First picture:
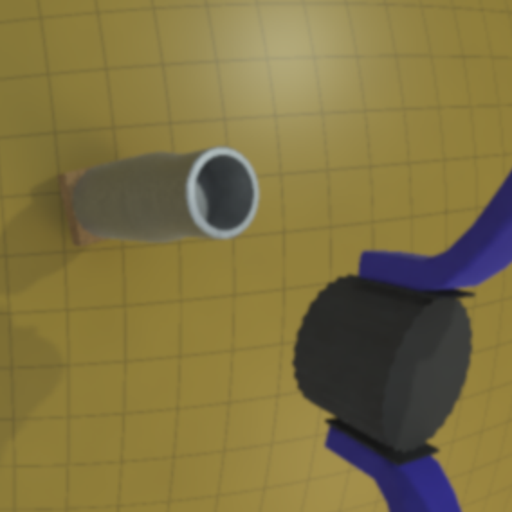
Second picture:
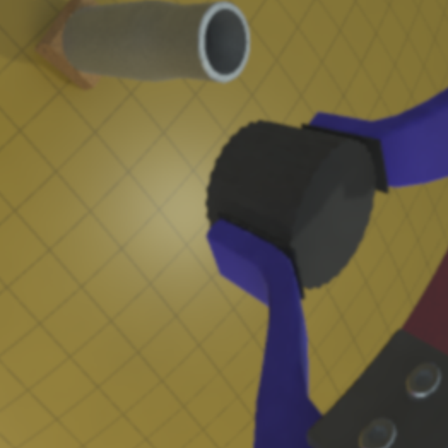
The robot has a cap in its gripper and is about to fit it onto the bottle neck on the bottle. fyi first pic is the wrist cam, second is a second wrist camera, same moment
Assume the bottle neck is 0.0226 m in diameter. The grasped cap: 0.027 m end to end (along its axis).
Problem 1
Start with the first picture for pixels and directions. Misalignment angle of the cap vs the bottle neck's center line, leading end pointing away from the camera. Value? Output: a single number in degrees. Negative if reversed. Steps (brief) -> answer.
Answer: Leading end at [340, 341]
20 mm back along its center line: [404, 365]
If it were straight, that would be at [407, 359]
The difference has a component of 1.5 px toward the camera
At about 2.75 px/mm, that's 1.5 / 2.75 = 0.5 mm
Its back end leans asin(0.5 / 20) = 1° that way, so its leading end points away from the camera
Final answer: 1
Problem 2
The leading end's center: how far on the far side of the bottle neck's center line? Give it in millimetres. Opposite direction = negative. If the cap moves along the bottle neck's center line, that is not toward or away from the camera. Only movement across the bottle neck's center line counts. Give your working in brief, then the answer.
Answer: The first picture: leading end at [340, 341], bottle neck at [225, 192]
The second picture: leading end at [251, 183], bottle neck at [226, 41]
Let g be the gap along the axis, d the offset away from the first picture's camera, and s the offset downward in the first picture
s ≈ 30.5 mm
In the first picture it looks 26.6 mm out along the axis: 0.57 g + 0.81 d - 0.16 s = 26.6
In the second picture it looks 31.4 mm across the axis (down is positive): 0.86 d + 0.51 s = 31.4
Solving: g = 29.0 mm, d = 18.4 mm
Final answer: 18.4
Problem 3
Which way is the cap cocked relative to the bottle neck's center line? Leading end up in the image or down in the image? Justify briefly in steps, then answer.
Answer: Leading end at [340, 341]
20 mm back along its center line: [404, 365]
If it were straight, that would be at [407, 359]
The difference has a component of 6.4 px down in the image
At about 5.37 px/mm, that's 6.4 / 5.37 = 1.2 mm
Its back end leans asin(1.2 / 20) = 3° that way, so its leading end points up in the image
Final answer: Up
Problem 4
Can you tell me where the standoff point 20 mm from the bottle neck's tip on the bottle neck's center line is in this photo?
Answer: [274, 188]
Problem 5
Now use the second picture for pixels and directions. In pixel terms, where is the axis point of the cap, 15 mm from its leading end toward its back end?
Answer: [295, 200]
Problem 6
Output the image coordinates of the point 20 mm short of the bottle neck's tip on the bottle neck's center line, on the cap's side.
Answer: [277, 42]
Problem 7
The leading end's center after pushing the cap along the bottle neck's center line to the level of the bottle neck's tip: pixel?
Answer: [177, 159]
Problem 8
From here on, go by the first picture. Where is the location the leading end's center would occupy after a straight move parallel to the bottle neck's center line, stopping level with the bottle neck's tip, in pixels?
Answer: [265, 320]
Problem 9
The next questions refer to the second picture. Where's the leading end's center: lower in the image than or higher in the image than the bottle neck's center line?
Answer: Lower
